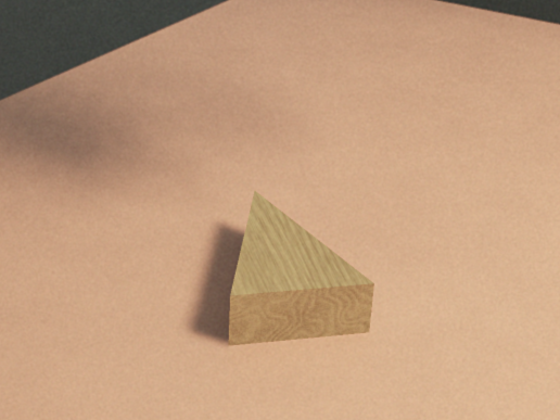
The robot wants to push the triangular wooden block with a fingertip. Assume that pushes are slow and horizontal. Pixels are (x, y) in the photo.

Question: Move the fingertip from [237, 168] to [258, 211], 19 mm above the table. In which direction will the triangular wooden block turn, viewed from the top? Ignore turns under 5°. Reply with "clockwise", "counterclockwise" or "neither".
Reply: neither
